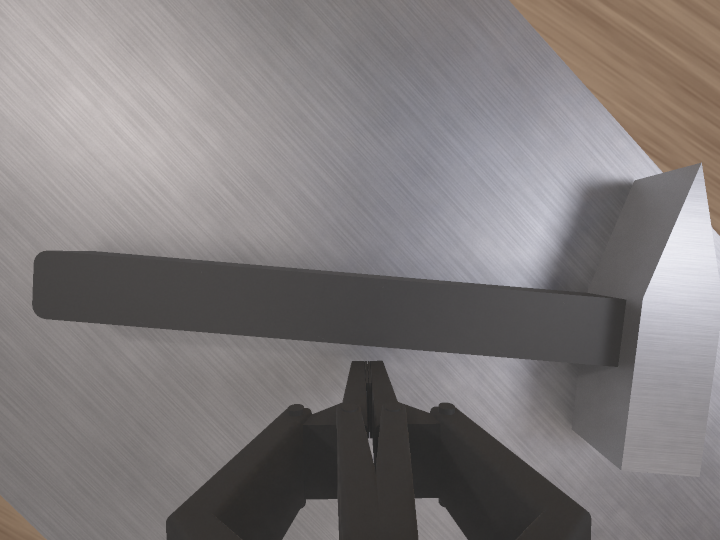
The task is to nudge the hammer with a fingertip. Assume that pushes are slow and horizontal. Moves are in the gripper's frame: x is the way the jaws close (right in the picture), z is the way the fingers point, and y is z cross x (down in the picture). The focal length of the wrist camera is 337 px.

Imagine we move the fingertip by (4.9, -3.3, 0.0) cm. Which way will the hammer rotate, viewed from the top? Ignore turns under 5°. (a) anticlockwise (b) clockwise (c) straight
b

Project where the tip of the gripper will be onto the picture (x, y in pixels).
(480, 308)

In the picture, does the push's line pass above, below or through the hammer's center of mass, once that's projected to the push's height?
Above it

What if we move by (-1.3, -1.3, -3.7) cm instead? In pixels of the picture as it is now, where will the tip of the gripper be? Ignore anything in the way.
(328, 390)

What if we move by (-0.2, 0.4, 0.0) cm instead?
(362, 393)

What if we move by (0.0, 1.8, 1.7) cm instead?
(367, 407)

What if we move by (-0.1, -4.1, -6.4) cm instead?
(366, 321)
